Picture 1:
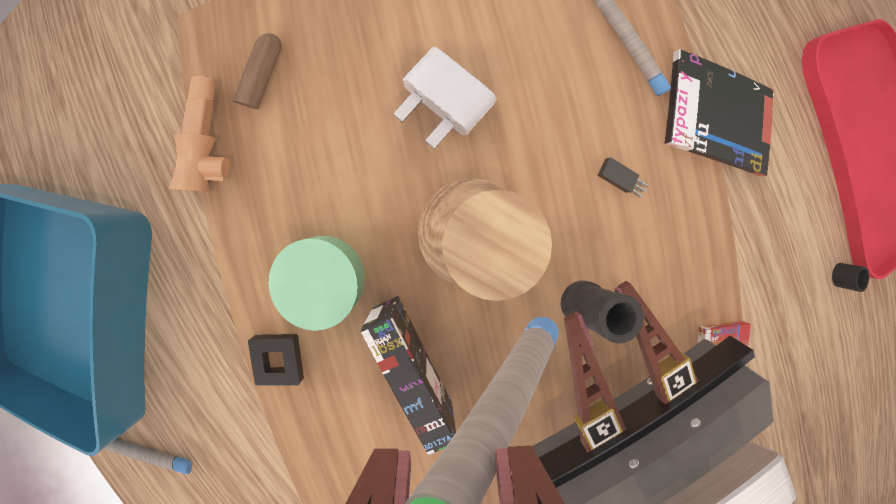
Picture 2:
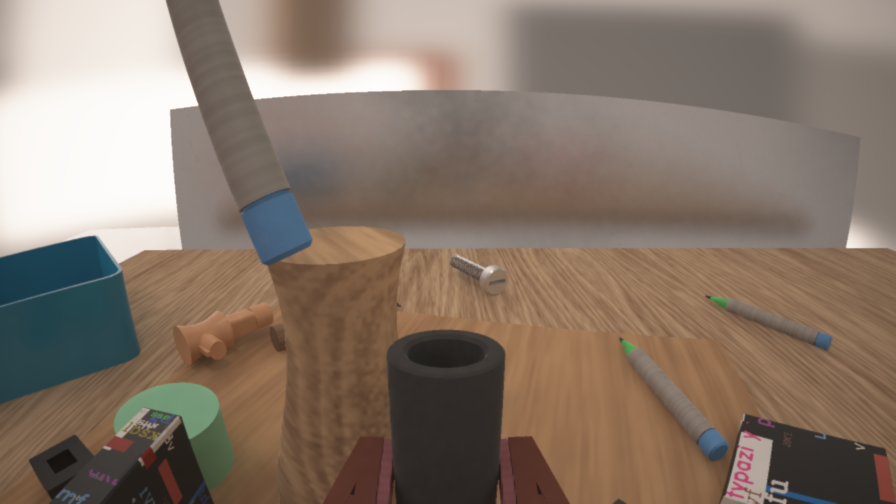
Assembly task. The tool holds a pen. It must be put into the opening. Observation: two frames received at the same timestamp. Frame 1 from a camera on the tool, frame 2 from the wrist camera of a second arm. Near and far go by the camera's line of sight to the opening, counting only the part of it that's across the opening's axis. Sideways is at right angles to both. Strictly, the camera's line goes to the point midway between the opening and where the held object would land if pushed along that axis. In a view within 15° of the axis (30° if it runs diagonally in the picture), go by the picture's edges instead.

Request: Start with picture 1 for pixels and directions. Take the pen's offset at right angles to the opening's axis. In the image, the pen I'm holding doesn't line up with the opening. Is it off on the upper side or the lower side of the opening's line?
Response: lower
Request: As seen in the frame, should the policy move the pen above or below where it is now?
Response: Above
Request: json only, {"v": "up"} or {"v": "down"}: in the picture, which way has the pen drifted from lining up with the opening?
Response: {"v": "down"}
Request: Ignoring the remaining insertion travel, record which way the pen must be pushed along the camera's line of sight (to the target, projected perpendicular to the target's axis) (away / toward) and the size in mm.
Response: Away, 28 mm
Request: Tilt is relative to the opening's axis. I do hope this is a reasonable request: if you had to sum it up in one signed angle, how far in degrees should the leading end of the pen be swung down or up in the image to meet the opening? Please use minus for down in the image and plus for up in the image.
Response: -18.9°
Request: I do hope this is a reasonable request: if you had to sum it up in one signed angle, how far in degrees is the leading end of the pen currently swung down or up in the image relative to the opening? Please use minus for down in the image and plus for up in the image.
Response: +18.9°
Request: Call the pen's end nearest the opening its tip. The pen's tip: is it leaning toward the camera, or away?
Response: away
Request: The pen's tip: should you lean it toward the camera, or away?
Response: toward
